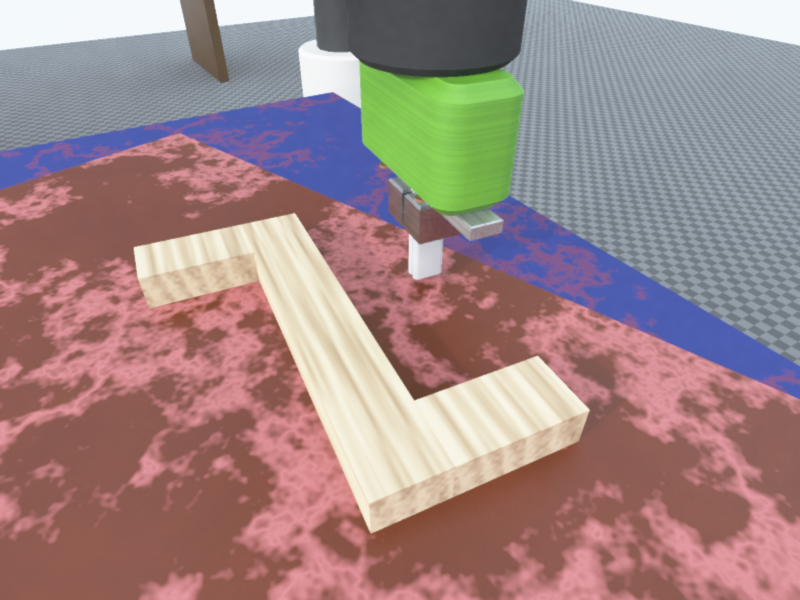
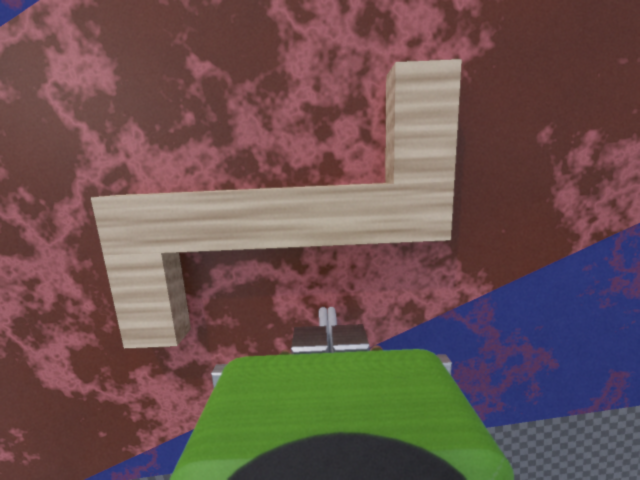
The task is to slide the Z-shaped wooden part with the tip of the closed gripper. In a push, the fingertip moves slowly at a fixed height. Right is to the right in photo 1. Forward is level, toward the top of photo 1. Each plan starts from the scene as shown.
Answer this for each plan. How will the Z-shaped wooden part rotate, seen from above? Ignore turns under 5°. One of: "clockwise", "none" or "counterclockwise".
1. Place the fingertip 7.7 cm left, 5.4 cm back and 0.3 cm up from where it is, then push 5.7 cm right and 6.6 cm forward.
clockwise
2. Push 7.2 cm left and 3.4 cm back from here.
counterclockwise
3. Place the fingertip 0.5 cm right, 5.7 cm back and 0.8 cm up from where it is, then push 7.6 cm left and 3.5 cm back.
clockwise
